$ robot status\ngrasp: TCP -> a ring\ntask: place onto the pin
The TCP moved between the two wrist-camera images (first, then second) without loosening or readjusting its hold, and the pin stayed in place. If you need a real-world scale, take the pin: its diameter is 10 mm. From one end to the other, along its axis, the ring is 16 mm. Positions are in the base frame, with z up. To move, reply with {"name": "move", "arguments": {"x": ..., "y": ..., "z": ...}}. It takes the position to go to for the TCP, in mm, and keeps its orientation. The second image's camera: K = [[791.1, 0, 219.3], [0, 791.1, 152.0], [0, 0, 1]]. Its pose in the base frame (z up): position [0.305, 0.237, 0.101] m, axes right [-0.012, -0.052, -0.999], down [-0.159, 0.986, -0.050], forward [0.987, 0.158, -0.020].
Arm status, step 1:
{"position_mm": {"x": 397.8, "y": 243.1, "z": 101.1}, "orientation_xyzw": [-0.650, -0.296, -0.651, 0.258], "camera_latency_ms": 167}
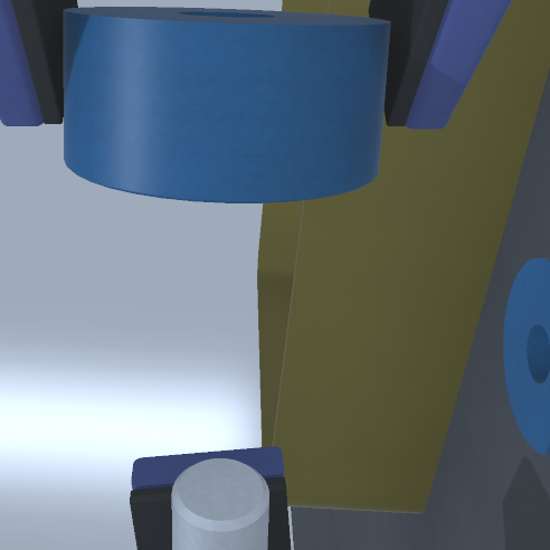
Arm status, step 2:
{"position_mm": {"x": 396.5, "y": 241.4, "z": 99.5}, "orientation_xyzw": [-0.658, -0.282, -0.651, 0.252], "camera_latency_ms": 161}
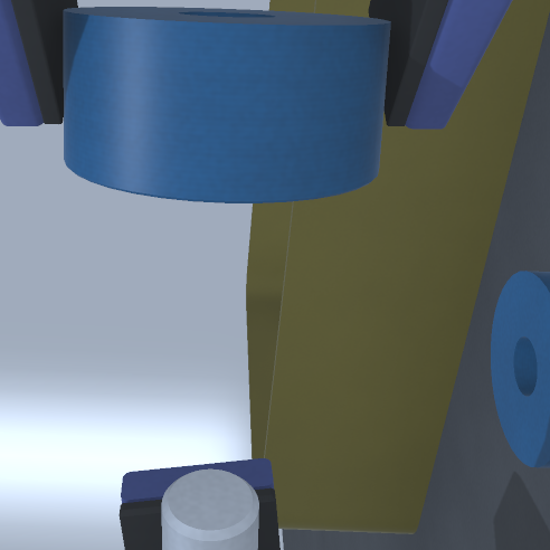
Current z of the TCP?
99.5 mm
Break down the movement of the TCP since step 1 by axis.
{"x": -1.3, "y": -1.7, "z": -1.6}
